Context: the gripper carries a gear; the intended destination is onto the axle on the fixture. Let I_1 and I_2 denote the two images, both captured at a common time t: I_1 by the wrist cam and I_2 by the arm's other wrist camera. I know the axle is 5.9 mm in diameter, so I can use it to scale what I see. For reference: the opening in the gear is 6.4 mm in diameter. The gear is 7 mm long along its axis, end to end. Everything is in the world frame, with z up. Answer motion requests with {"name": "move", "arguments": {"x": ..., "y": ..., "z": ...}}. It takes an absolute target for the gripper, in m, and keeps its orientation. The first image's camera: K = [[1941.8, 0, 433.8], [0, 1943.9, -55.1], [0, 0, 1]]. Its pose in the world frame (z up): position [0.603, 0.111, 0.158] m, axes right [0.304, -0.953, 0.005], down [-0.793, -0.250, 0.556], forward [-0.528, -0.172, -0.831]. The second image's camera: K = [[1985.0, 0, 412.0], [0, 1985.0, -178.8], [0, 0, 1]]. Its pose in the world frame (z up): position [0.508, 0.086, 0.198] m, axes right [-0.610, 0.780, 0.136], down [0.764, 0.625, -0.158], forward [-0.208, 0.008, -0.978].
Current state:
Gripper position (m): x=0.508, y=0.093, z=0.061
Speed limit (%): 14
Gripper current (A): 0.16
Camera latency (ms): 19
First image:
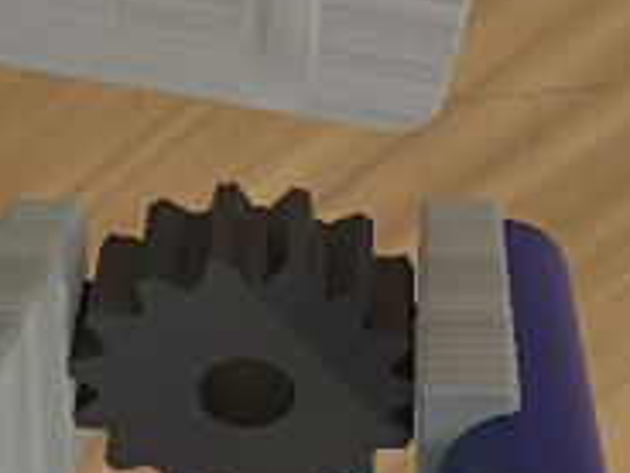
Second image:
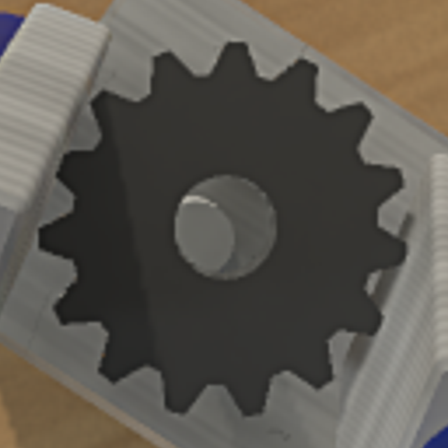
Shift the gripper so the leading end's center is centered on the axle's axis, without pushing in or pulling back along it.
{"name": "move", "arguments": {"x": 0.510, "y": 0.094, "z": 0.061}}
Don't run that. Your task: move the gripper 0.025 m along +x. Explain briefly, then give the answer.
Now at x=0.508, y=0.093, z=0.061
Move by x=0.025, y=0.000, z=0.000
x: 0.508 + 0.025 = 0.533
y: 0.093 + 0.000 = 0.093
z: 0.061 + 0.000 = 0.061
=> {"name": "move", "arguments": {"x": 0.533, "y": 0.093, "z": 0.061}}
